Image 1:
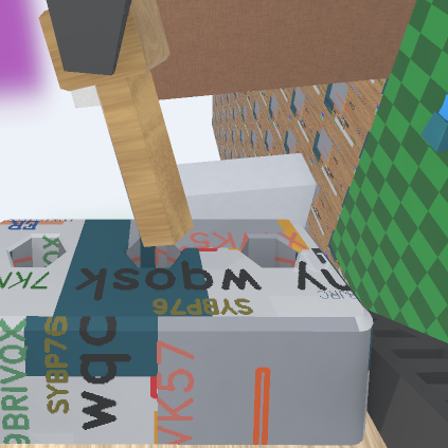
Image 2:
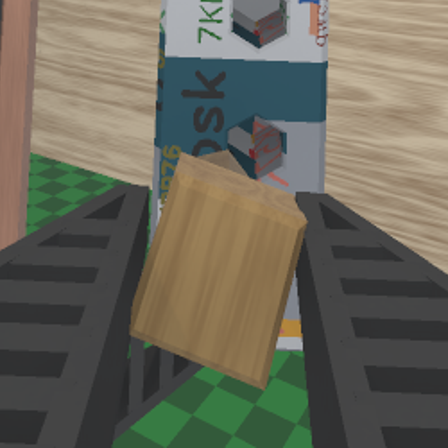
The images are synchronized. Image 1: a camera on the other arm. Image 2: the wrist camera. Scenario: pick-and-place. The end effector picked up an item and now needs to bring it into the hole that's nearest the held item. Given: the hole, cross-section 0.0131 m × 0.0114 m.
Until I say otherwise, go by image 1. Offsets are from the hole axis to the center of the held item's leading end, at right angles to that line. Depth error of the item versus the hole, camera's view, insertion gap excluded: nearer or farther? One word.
nearer
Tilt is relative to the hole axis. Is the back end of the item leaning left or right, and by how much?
Left, 15°
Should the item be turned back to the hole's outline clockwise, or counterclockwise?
counterclockwise
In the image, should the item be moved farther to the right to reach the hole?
No
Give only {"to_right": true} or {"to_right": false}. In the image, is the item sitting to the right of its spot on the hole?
{"to_right": true}
